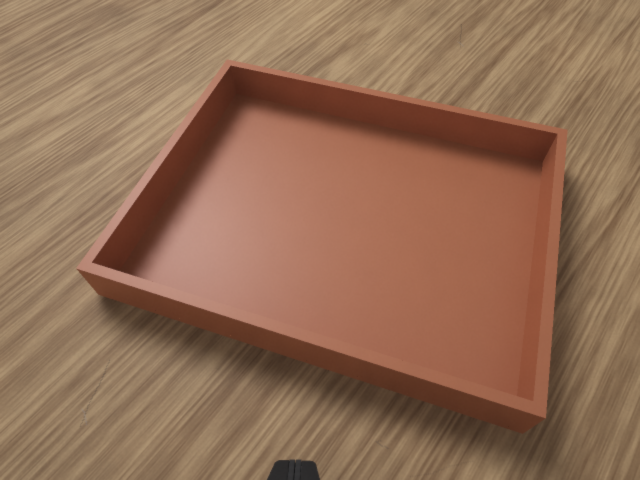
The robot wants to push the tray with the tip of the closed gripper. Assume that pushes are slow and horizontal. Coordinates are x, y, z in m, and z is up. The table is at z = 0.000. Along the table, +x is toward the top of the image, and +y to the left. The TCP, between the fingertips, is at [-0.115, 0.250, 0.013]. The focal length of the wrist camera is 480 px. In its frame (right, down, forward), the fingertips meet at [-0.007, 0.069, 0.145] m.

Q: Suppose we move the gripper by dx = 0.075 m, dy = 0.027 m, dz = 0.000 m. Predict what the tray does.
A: It slides, and turns clockwise by about 15° (seen from above).
